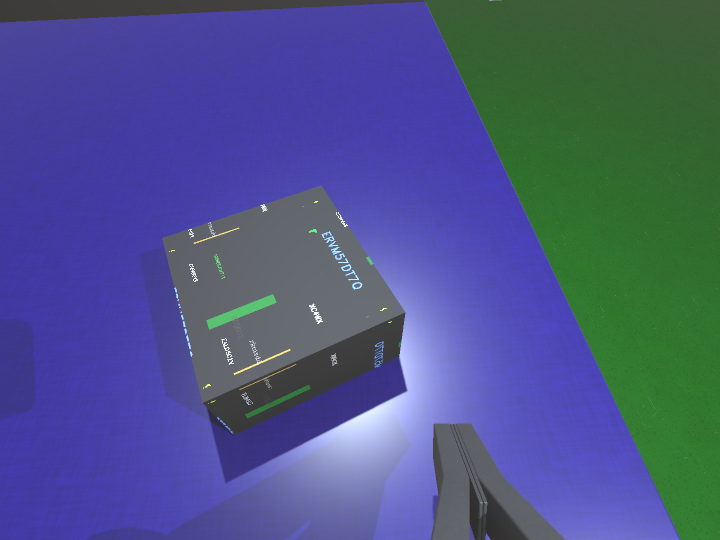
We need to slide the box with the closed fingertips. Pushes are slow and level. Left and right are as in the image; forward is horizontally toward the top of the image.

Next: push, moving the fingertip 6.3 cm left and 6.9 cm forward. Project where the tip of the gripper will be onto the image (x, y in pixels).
(296, 286)

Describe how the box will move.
It slides, and turns counterclockwise by about 5° (seen from above).

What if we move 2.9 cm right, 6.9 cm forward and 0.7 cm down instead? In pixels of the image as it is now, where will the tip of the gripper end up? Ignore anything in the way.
(489, 291)

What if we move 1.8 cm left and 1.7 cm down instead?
(400, 452)

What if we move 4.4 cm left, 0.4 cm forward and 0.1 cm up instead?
(330, 428)

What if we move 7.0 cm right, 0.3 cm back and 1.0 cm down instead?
(637, 455)
